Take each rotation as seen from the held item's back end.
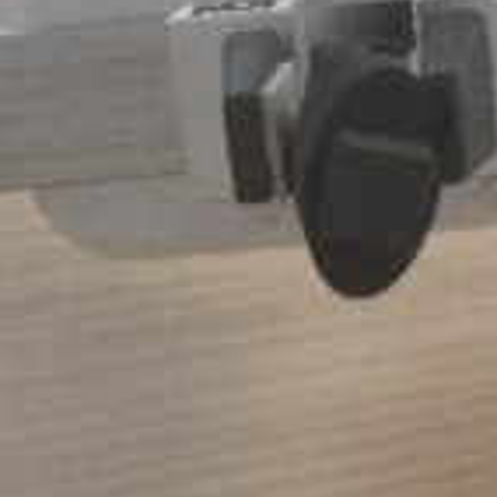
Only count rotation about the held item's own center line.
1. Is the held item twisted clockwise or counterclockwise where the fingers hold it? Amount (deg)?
Counterclockwise, 18°
